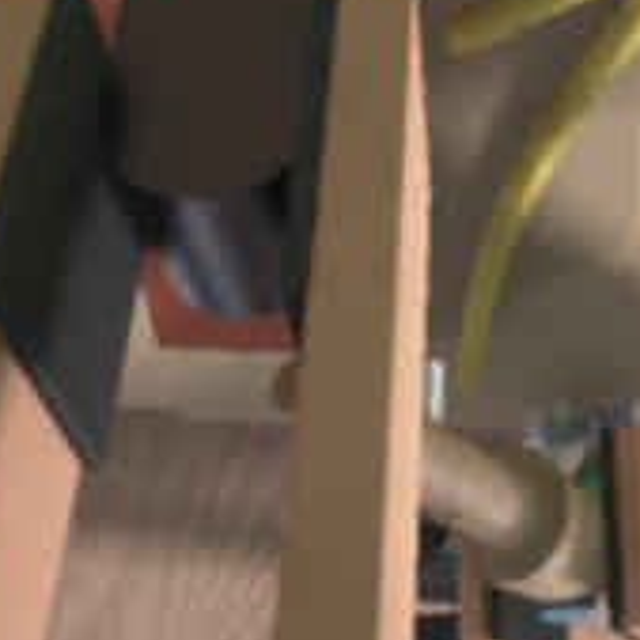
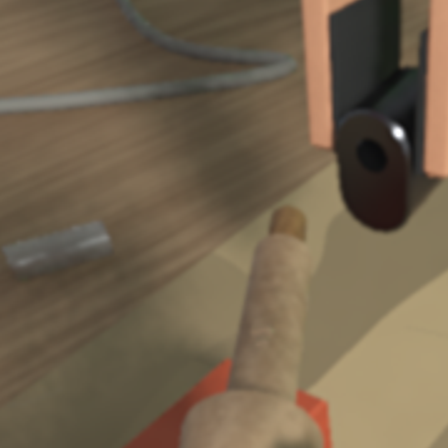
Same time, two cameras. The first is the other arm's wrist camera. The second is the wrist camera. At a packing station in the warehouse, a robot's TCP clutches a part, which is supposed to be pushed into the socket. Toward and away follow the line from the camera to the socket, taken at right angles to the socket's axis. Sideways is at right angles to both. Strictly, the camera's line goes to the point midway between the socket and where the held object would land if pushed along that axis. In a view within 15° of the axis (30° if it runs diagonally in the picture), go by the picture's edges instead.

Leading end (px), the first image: [294, 383]
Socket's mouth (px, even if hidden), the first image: [257, 230]
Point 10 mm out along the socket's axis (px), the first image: [276, 290]
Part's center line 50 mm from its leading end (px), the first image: [538, 531]
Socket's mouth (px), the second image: [371, 155]
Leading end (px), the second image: [289, 221]
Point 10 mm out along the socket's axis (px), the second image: [340, 186]
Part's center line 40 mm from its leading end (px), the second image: [255, 429]
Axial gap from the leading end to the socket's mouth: 24 mm
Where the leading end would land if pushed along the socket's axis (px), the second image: [370, 142]
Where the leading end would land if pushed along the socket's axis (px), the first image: [251, 257]

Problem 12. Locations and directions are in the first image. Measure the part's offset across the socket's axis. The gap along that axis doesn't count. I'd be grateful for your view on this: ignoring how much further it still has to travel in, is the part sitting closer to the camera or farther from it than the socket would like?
closer

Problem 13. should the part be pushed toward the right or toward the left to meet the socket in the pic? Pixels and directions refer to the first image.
toward the right

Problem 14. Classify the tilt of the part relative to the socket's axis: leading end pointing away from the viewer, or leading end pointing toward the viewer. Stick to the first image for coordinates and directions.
Away
